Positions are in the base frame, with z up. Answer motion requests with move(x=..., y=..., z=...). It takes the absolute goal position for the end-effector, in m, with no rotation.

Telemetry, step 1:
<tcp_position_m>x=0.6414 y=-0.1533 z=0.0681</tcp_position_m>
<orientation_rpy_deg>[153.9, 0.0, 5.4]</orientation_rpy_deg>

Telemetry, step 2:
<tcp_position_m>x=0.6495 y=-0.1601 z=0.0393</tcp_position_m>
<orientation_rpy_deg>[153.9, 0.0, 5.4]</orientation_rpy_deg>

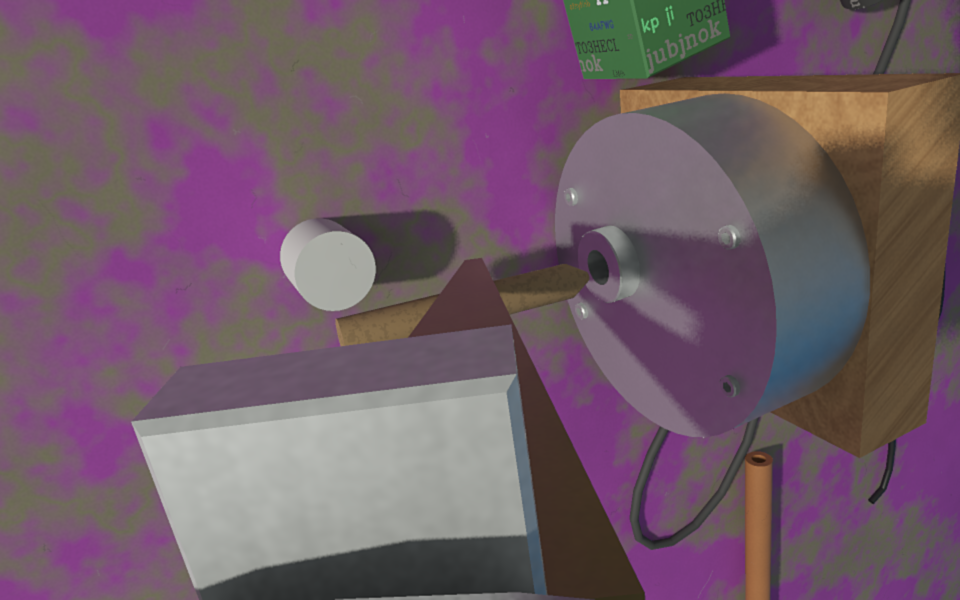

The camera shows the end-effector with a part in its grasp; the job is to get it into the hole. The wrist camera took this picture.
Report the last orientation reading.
[153.9, 0.0, 5.4]
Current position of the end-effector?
x=0.6495 y=-0.1601 z=0.0393
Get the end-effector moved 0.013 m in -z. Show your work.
Now at x=0.6495 y=-0.1601 z=0.0393
Move by x=0.0000 y=0.0000 z=-0.0130
x: 0.6495 + 0.0000 = 0.6495
y: -0.1601 + 0.0000 = -0.1601
z: 0.0393 - 0.0130 = 0.0263
Answer: move(x=0.6495, y=-0.1601, z=0.0263)
